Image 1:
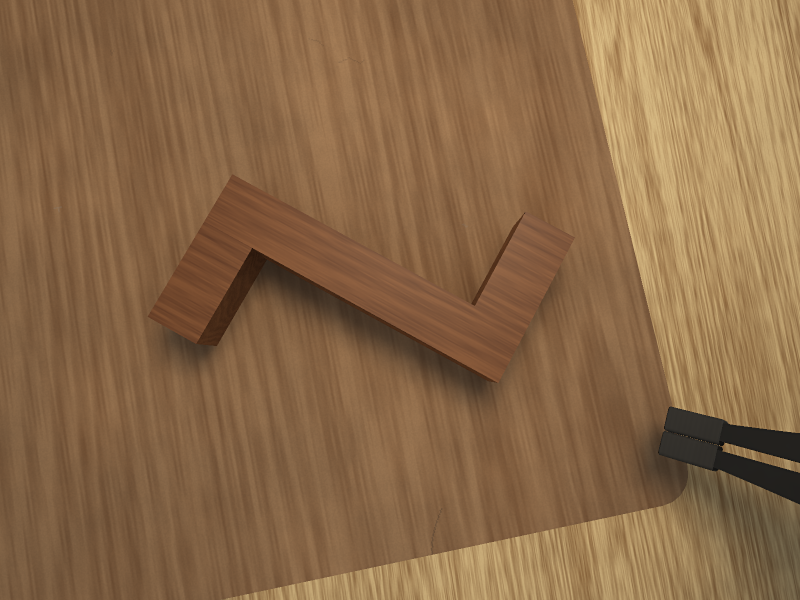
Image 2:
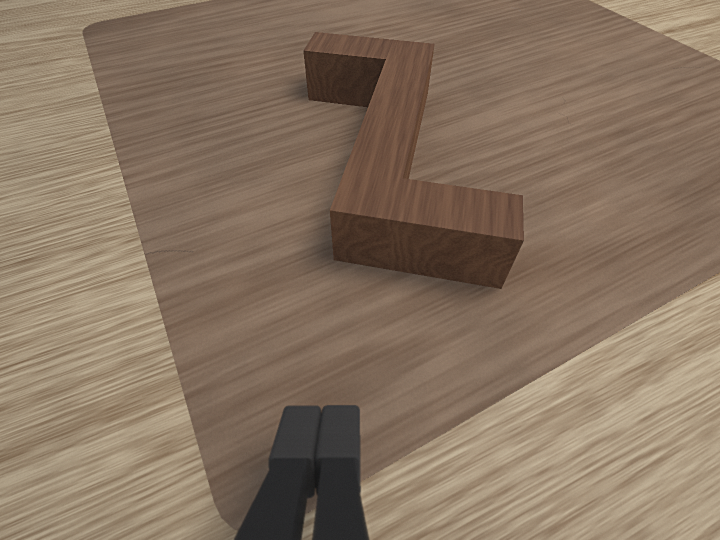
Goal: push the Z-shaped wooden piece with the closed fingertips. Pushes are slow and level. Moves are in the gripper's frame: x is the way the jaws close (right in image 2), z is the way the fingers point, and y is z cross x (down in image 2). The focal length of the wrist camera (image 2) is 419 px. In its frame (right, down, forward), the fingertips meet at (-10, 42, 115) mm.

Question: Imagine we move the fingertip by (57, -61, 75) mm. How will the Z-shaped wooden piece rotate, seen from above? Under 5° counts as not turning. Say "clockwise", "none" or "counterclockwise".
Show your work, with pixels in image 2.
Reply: The push goes from (322, 423) to (469, 186).
In image 2, it goes mostly up.
The center of mass is at (391, 136). Projected to the push's height, it's at (392, 124).
The push's line passes right of the center of mass.
Pushing up, right of the center of mass, turns it counterclockwise.
Answer: counterclockwise
